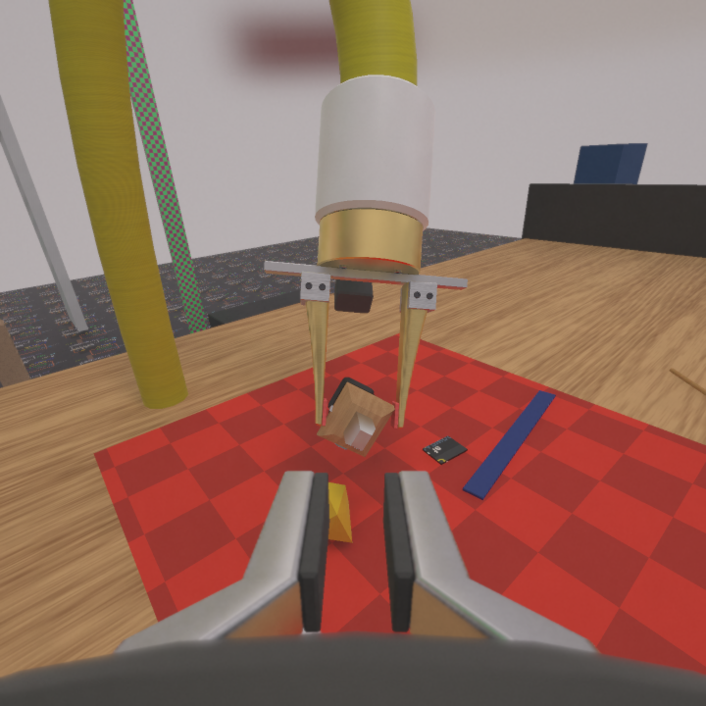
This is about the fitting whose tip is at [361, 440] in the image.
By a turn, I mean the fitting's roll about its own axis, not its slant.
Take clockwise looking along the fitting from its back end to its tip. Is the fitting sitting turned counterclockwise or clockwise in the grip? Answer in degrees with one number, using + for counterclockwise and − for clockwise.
25
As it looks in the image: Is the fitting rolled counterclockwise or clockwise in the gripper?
Clockwise
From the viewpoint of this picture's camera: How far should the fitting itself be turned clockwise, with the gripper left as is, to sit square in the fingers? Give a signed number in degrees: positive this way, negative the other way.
-25
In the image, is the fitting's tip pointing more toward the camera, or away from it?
Toward
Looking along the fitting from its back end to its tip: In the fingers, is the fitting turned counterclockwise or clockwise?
Counterclockwise
